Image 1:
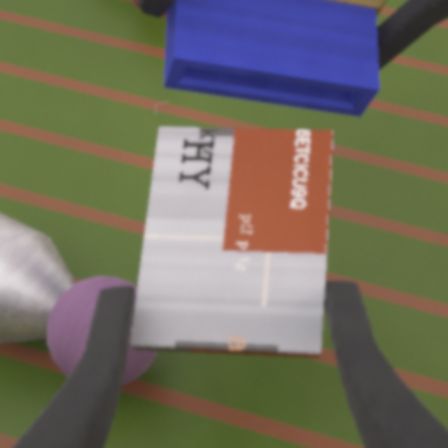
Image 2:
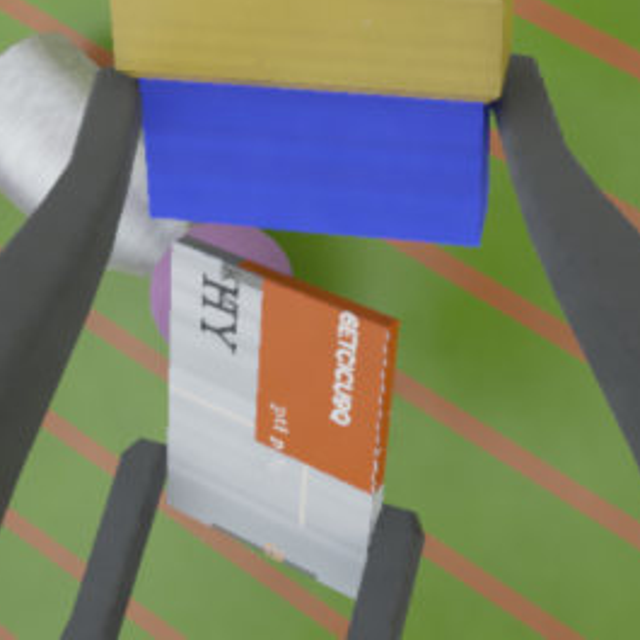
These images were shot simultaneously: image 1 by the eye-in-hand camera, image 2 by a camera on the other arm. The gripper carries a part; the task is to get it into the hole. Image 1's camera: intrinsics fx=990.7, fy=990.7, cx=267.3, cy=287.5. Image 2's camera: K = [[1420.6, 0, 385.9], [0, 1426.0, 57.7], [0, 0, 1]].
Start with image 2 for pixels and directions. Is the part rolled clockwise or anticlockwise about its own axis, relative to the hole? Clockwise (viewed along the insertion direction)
anticlockwise
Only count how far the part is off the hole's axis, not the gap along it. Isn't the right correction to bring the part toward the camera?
Yes
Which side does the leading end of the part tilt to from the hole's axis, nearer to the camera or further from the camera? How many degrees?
nearer, 1°
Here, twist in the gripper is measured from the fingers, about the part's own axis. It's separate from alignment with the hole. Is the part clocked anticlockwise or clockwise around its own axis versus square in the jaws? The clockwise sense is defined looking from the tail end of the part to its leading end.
anticlockwise
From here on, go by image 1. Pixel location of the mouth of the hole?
(272, 88)
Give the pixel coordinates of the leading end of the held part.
(246, 131)
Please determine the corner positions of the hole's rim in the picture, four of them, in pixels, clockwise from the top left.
(187, 69), (358, 96), (351, 106), (183, 81)
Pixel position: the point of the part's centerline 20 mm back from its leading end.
(233, 264)
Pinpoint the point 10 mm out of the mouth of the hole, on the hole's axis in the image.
(272, 151)
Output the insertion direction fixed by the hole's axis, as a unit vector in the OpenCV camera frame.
[0.00, -0.93, 0.36]
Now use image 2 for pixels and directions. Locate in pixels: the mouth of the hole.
(320, 210)
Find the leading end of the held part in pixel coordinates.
(282, 278)
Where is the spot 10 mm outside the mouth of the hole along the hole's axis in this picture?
(322, 305)
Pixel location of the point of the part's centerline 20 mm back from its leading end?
(272, 452)
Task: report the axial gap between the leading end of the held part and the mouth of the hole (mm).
7.5 mm
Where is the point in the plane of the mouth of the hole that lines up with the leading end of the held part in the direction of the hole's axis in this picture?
(280, 207)
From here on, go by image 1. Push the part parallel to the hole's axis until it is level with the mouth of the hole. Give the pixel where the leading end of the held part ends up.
(246, 84)
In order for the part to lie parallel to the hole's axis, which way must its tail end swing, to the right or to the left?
right
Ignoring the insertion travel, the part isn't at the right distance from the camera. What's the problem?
It's too close to the camera.
